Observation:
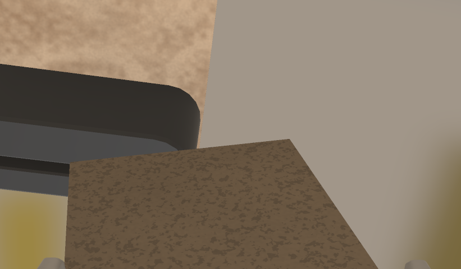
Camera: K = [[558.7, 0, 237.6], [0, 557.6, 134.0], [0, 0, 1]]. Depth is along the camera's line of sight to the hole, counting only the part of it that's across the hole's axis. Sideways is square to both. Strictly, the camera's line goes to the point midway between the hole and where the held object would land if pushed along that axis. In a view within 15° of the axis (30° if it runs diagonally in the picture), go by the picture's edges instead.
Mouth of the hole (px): (52, 168)
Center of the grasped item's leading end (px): (184, 154)
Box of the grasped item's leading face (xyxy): [69, 138, 289, 171]
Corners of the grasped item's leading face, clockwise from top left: (69, 161), (289, 138), (288, 147), (71, 171)
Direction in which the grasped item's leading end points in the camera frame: [-0.23, -0.45, 0.86]
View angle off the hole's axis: 35°
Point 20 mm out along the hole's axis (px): (23, 218)
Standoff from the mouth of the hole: 9 mm
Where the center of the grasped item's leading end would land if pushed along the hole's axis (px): (187, 135)
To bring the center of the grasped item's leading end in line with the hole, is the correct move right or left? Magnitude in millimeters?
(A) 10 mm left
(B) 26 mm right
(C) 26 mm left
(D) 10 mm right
C
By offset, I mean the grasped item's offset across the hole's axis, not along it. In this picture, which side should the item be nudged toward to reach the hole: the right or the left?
It should be nudged toward the left.
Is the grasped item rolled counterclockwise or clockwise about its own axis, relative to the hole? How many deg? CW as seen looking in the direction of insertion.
Counterclockwise, 7°
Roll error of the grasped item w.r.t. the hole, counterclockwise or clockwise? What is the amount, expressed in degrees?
Counterclockwise, 7°
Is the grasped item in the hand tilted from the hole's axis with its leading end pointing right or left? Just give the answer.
Left
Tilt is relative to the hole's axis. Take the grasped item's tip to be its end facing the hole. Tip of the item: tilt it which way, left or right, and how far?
12° to the right
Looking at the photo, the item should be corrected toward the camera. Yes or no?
No
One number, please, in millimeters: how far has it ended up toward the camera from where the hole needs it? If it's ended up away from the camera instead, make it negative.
+21 mm
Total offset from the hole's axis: 33 mm
